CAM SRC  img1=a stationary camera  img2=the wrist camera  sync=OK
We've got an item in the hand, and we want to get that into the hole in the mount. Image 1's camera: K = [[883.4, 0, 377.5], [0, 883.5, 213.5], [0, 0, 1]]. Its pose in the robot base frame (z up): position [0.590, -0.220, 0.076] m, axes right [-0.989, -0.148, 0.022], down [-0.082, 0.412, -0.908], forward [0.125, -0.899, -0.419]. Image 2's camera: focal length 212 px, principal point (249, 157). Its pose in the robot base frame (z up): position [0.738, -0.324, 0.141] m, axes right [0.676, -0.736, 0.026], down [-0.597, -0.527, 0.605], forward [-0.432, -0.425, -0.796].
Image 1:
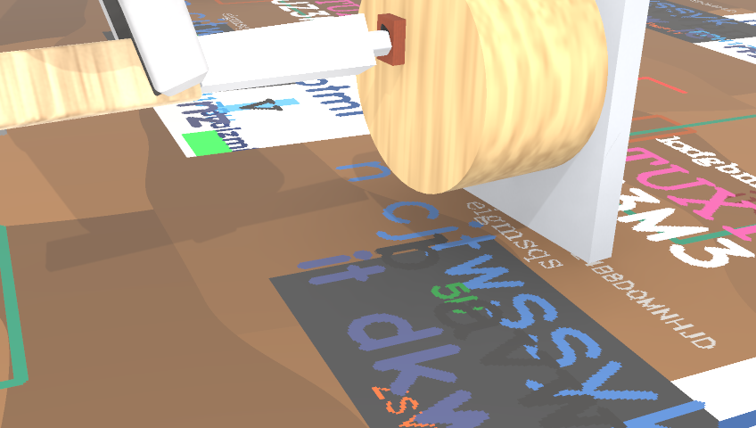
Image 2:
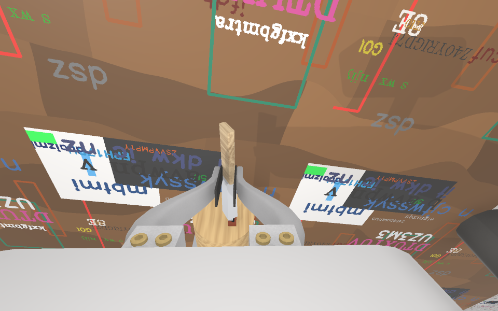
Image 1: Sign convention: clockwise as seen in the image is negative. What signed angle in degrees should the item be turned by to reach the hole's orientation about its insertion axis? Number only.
-29

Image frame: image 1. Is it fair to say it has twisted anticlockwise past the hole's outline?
Yes

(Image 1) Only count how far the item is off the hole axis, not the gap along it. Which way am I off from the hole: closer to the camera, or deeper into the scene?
Closer to the camera.

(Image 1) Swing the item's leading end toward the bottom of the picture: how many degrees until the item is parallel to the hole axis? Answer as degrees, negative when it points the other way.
0

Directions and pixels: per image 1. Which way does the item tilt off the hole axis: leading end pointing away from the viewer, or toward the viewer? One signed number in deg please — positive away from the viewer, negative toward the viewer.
+1

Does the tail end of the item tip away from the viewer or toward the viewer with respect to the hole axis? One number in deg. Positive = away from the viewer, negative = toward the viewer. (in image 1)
-1

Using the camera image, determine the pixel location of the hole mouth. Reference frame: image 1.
(385, 40)

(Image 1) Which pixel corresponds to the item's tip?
(387, 41)

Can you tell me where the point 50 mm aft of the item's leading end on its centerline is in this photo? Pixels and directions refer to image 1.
(176, 68)

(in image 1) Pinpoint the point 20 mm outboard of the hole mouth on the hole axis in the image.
(306, 49)

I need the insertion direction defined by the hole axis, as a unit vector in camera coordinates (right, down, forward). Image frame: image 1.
[0.86, -0.20, 0.47]

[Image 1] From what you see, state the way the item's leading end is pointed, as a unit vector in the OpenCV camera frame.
[0.85, -0.21, 0.49]

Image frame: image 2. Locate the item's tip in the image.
(230, 218)

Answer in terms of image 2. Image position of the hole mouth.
(232, 218)

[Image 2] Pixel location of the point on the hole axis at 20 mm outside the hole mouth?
(232, 203)

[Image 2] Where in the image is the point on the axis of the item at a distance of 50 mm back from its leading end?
(228, 175)

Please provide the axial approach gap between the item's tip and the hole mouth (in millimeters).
1 mm

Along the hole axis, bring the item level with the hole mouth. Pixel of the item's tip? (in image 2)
(230, 218)

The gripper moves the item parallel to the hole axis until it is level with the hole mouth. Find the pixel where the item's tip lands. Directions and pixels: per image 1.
(389, 40)
